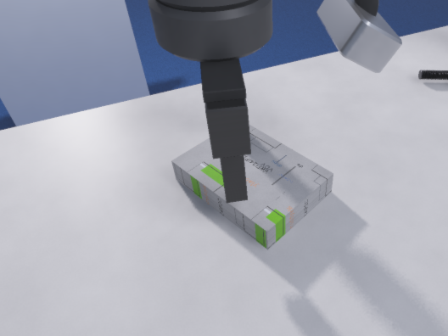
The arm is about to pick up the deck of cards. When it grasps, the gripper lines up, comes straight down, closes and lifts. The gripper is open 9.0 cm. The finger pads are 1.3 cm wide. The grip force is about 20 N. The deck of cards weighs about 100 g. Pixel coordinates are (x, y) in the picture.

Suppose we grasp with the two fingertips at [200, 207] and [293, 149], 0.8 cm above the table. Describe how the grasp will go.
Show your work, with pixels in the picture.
Way in: clear.
The fingers overlap it by 1.2 cm from their tips.
Width at the pads: 6.9 cm
Once gripped, the pads press on it about 5° from head-on.
Weight: about 100 g
Center of mass: [252, 176], 0.3 cm horizontally from the middle of where it's gripped
The pads can hold that.
Answer: It's held firmly, and lifts cleanly.
